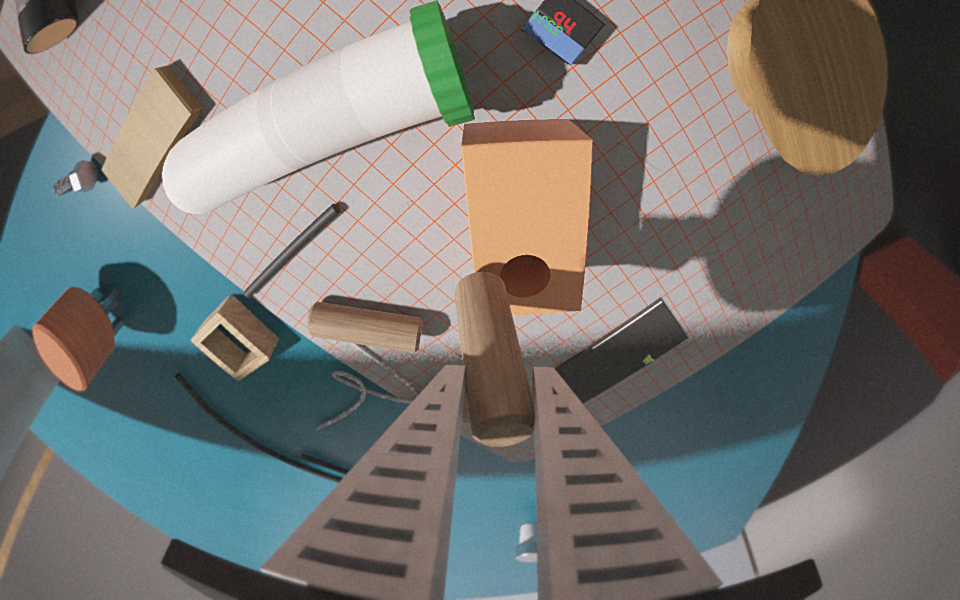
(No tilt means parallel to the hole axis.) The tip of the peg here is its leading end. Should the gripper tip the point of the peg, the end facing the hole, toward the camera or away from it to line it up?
Away from it
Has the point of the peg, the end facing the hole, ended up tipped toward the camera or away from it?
Toward the camera
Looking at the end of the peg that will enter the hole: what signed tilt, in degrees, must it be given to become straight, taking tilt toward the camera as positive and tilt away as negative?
-9.3°
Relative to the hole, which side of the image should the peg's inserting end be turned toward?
Right
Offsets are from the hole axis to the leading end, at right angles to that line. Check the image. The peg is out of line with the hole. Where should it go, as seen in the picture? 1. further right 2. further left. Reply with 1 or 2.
1
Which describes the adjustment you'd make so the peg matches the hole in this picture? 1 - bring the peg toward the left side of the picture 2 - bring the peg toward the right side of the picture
2
